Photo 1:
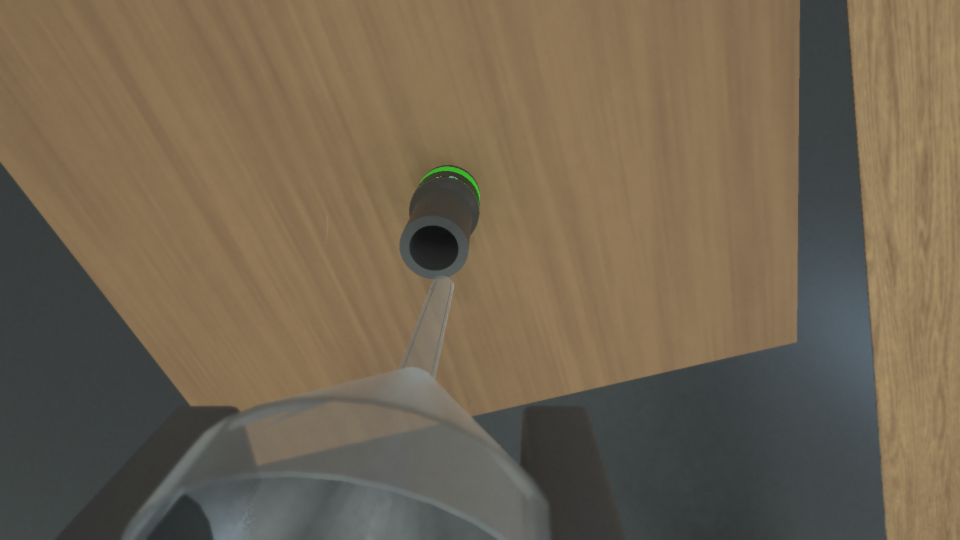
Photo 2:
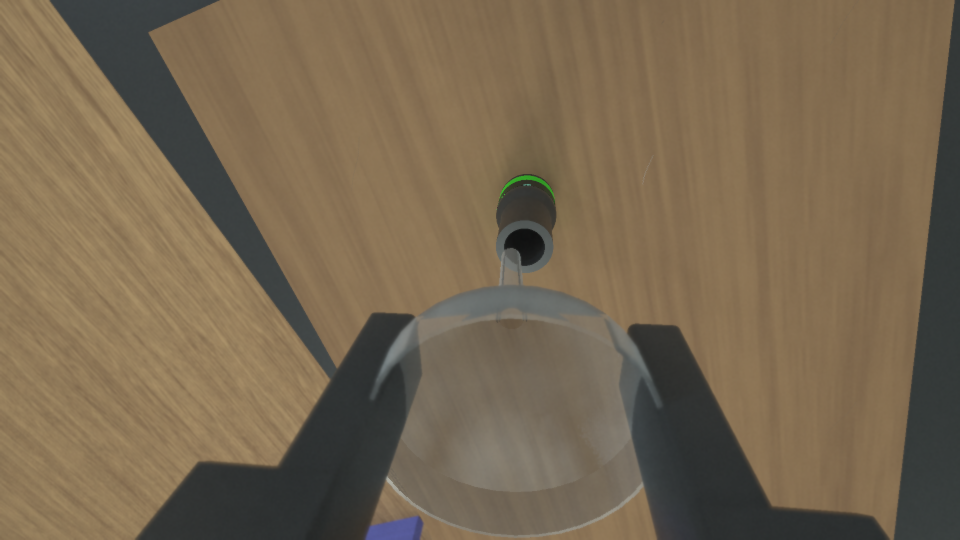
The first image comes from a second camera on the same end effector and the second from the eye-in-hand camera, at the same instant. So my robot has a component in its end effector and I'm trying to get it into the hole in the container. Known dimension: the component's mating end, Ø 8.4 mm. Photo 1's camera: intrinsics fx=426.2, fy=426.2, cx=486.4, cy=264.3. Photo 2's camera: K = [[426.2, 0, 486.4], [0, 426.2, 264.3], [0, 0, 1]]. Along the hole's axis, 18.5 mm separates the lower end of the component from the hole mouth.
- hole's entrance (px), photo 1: (433, 248)
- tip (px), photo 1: (443, 285)
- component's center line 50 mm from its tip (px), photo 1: (406, 408)
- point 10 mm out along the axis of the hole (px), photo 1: (430, 260)
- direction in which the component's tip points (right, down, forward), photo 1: [0.05, -0.44, 0.89]
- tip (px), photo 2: (510, 256)
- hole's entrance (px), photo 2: (524, 247)
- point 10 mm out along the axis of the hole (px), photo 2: (523, 257)
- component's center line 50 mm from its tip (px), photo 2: (511, 334)
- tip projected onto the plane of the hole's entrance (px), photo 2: (513, 237)
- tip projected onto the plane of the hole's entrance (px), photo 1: (448, 260)
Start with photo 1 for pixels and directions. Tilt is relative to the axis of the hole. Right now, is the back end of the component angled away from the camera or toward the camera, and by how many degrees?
Away from the camera, 2 degrees
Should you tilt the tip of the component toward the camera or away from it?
away
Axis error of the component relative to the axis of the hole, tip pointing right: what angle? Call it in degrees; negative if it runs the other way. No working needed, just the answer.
+3
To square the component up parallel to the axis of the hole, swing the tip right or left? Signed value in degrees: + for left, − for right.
+3
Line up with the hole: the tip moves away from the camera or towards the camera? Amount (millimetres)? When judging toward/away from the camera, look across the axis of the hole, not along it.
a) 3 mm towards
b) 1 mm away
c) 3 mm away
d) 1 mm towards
a
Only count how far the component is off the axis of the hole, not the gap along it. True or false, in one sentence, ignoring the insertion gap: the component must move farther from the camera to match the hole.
False, it must not move farther from the camera.
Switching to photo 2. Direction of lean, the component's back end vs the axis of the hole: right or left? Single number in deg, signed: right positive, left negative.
+3
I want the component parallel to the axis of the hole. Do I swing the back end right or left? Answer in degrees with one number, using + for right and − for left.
-3
